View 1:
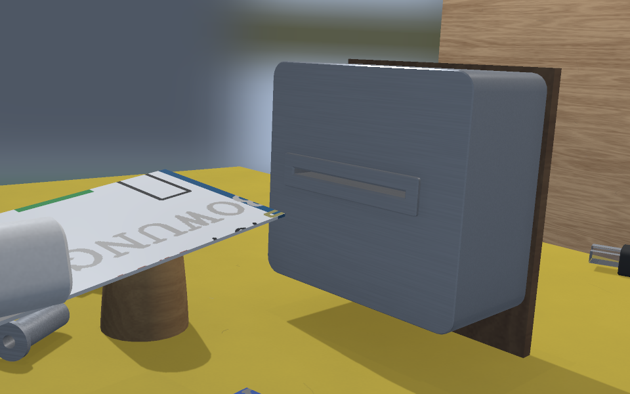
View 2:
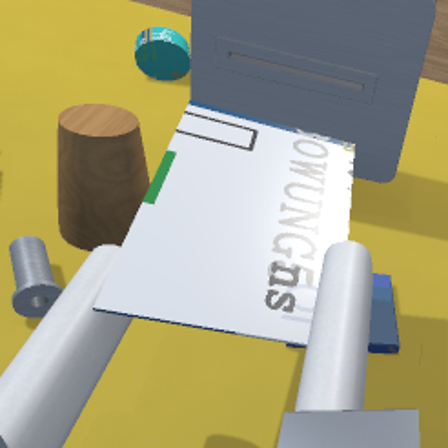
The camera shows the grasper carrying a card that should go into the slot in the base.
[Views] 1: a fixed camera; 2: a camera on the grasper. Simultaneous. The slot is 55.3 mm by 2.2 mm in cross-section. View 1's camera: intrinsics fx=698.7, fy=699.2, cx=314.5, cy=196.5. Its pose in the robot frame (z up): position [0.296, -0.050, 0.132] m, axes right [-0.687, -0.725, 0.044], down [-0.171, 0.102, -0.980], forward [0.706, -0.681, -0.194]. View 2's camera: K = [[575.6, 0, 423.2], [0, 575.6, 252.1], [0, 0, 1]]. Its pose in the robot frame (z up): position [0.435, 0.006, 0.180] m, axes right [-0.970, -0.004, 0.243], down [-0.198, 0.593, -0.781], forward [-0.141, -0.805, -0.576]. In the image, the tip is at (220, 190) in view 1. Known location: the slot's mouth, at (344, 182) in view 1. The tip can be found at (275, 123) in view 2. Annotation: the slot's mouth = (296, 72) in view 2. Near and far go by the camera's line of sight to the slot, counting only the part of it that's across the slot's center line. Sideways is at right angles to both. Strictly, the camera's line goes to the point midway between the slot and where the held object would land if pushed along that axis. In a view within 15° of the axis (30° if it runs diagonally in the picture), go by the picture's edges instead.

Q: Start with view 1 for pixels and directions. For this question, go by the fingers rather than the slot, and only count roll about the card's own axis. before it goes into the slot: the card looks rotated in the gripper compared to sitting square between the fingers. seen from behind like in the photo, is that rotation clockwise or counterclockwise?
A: clockwise
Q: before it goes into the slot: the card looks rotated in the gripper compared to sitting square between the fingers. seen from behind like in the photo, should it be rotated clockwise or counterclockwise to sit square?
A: counterclockwise
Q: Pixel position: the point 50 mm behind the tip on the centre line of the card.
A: (68, 238)
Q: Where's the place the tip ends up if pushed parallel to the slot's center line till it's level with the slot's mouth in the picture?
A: (350, 175)
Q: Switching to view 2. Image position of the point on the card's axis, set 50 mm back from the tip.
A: (249, 224)
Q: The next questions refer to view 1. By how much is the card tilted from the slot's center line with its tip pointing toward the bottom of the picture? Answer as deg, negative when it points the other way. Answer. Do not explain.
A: -8.6
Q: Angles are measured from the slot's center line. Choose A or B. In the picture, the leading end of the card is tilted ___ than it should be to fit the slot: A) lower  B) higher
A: B
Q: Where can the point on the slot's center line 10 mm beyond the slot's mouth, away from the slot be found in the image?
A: (324, 184)
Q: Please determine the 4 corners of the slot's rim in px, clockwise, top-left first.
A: (293, 168), (403, 191), (403, 198), (293, 173)
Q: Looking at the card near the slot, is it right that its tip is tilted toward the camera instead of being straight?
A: No
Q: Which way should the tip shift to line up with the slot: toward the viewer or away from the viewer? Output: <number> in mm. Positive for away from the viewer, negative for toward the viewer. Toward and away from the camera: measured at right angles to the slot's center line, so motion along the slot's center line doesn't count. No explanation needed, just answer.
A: +4
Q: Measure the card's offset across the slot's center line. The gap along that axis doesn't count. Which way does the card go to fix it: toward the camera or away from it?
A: Away from the camera, 4 mm.
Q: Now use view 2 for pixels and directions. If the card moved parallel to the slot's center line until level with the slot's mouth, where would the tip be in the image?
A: (304, 67)
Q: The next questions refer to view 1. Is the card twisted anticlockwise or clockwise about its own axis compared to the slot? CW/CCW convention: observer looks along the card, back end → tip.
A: clockwise
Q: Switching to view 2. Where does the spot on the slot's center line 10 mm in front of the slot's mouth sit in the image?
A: (291, 80)
